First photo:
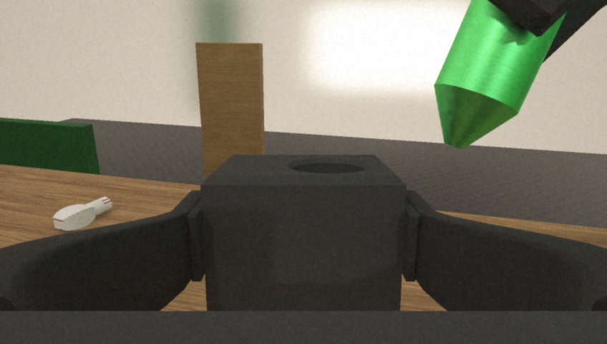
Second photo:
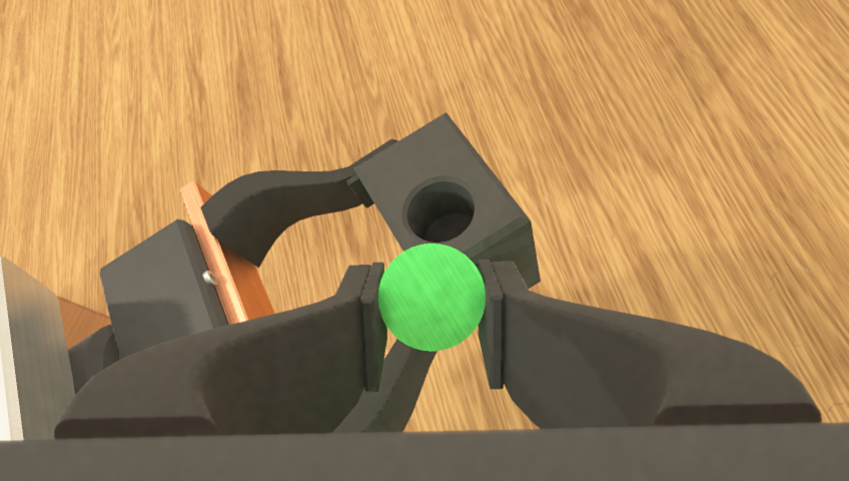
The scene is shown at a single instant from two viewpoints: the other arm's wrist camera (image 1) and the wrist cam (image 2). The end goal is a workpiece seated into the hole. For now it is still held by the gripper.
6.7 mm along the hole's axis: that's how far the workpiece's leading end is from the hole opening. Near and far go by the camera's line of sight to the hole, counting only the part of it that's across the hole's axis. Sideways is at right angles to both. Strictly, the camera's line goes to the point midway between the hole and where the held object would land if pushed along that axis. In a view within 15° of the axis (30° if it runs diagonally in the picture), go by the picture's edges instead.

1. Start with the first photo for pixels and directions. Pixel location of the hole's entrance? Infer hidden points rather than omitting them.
(327, 165)

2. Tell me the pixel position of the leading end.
(452, 146)

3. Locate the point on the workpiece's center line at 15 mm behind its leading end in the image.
(483, 79)

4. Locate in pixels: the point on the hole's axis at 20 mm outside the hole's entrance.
(328, 83)

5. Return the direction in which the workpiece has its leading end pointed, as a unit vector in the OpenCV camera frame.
[-0.37, 0.92, 0.14]

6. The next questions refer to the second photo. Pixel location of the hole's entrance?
(439, 209)

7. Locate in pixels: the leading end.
(432, 305)

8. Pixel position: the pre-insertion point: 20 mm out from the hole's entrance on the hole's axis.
(421, 168)

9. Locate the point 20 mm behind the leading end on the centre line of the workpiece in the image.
(432, 301)

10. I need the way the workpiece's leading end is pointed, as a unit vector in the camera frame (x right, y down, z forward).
[0.01, 0.15, 0.99]

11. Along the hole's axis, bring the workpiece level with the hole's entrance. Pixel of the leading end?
(438, 314)

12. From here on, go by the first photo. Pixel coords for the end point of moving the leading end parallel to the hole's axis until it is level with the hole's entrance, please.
(450, 177)

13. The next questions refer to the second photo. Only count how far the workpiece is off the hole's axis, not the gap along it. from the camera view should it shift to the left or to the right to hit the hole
to the right

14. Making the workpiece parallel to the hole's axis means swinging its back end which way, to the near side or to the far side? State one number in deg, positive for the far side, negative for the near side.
21.6

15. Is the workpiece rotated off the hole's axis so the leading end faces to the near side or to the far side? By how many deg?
21.6 degrees to the far side

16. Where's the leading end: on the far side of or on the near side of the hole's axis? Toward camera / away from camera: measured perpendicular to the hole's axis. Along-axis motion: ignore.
Near side

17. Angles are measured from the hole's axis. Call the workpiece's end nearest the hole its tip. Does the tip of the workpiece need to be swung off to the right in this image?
Yes.

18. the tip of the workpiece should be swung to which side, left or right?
right
